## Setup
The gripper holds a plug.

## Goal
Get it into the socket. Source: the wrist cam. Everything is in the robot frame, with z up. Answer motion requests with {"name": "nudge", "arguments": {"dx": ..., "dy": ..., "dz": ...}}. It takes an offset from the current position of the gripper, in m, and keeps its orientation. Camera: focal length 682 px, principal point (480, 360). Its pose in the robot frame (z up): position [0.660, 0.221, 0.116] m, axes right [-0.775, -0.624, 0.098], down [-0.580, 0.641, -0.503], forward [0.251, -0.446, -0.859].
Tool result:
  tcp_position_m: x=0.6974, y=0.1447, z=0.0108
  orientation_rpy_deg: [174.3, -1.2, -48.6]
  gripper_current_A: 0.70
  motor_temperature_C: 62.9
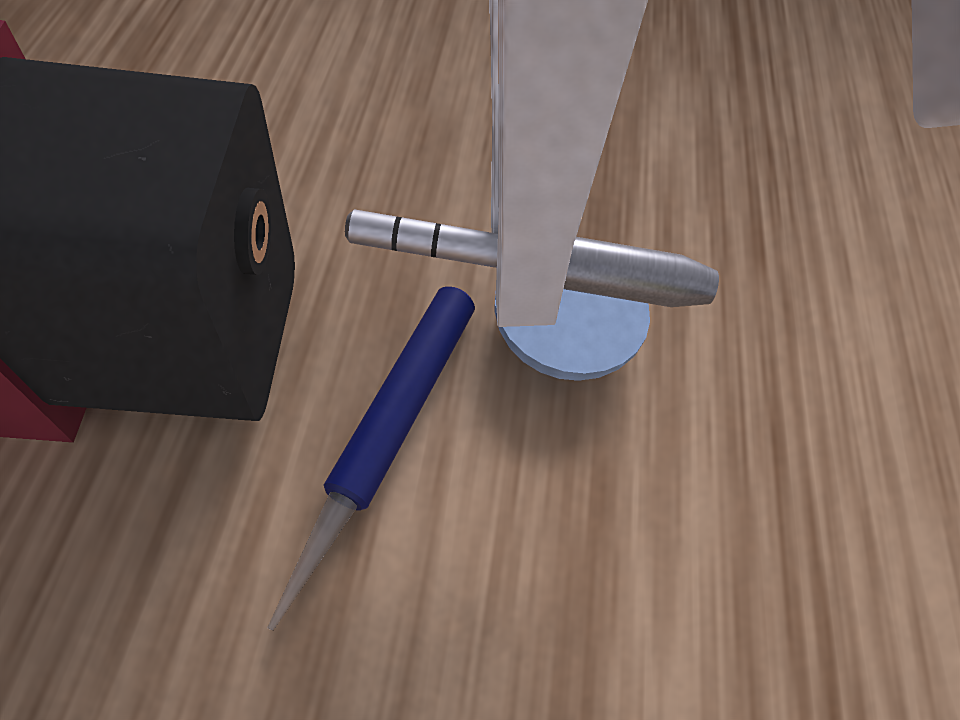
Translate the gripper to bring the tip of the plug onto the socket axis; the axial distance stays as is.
{"name": "nudge", "arguments": {"dx": 0.0001, "dy": -0.0002, "dz": -0.0047}}
